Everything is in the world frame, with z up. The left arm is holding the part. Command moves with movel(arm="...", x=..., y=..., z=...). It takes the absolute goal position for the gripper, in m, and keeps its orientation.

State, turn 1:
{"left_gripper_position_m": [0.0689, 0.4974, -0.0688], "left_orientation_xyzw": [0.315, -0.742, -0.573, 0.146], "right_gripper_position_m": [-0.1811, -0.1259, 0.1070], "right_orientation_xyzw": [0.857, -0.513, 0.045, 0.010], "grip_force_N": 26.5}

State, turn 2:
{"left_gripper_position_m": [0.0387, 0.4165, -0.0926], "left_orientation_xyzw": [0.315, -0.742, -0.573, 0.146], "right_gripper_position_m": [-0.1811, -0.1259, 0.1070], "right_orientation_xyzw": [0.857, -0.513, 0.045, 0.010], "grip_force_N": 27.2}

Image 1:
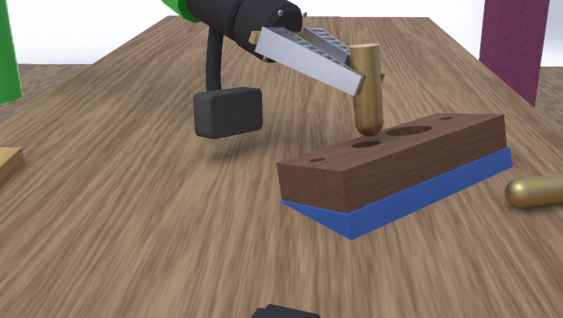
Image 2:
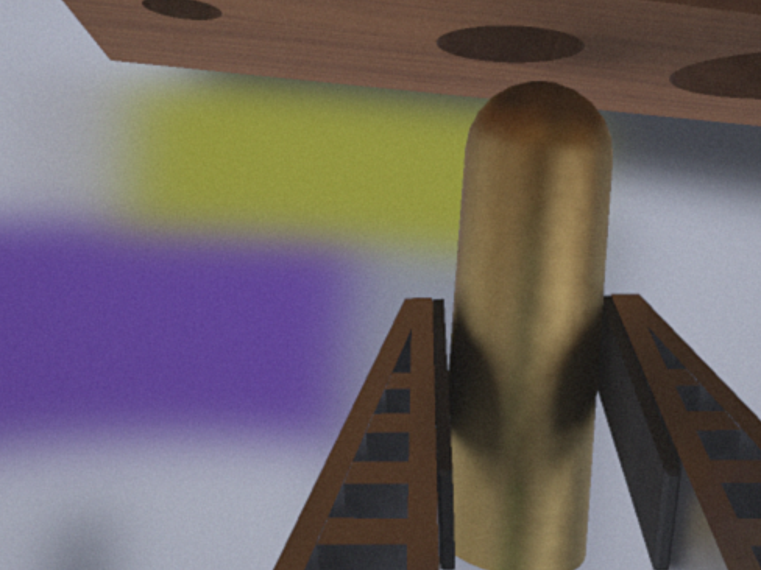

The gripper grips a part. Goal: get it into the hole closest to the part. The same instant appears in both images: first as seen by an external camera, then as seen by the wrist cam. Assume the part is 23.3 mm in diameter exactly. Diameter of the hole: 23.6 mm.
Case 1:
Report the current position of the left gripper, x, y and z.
[0.0387, 0.4165, -0.0926]

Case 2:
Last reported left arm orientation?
[0.315, -0.742, -0.573, 0.146]
